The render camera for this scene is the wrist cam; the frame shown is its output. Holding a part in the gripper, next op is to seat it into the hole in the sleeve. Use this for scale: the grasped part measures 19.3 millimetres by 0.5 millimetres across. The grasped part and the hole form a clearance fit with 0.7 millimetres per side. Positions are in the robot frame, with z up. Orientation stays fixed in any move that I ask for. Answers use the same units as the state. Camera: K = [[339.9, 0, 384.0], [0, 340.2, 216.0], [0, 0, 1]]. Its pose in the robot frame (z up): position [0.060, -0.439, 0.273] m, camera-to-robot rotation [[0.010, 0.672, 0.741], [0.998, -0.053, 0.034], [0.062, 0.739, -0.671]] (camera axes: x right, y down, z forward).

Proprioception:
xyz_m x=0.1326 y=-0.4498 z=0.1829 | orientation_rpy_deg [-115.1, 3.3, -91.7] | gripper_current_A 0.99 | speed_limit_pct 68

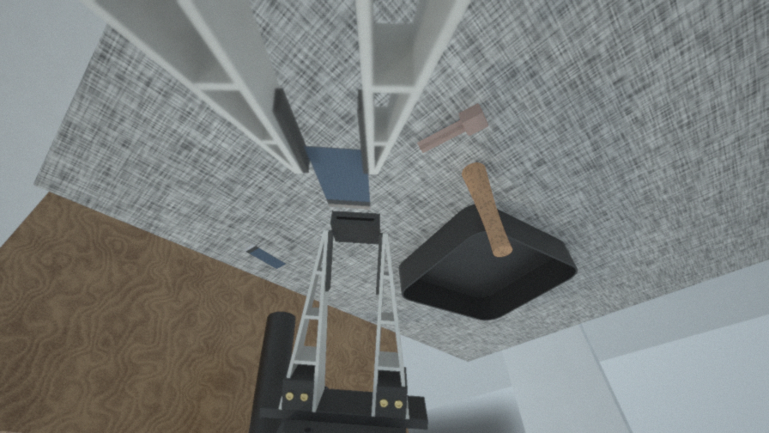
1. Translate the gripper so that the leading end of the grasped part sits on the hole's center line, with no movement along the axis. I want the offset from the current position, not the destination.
x=-0.0021 y=0.0007 z=-0.0092

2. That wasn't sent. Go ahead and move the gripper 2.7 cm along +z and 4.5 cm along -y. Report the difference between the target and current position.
x=0.0000 y=-0.0450 z=0.0270
